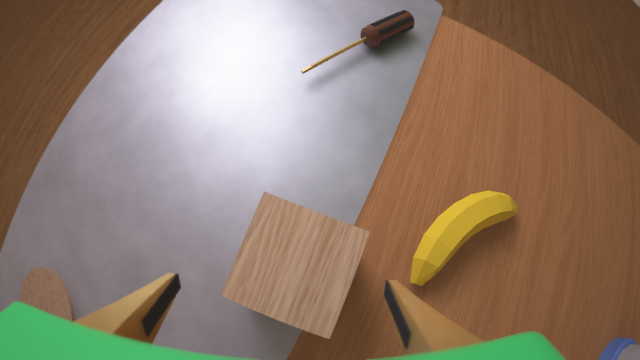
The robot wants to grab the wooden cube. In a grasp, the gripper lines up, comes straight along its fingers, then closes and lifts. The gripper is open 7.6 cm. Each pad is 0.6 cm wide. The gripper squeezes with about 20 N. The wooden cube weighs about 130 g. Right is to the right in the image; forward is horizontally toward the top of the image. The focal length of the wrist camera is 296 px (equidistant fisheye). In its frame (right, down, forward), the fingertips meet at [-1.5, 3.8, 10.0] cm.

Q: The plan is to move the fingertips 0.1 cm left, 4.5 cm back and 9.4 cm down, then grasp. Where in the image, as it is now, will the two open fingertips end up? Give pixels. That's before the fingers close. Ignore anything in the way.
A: [234, 341] and [347, 344]

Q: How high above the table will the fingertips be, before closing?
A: 0.9 cm

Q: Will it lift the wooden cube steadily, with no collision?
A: No.

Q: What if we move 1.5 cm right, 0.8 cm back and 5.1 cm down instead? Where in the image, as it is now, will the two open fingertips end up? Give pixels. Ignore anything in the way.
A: [244, 295] and [387, 295]

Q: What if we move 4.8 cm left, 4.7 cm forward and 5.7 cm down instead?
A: [154, 195] and [272, 199]

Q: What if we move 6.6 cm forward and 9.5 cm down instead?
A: [241, 185] and [347, 187]

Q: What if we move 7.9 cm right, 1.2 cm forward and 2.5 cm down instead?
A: [375, 256] and [510, 247]

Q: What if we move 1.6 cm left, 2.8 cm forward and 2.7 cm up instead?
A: [114, 188] and [351, 194]

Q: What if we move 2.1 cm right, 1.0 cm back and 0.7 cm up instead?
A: [225, 316] and [444, 312]

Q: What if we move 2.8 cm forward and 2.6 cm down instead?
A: [206, 219] and [368, 223]
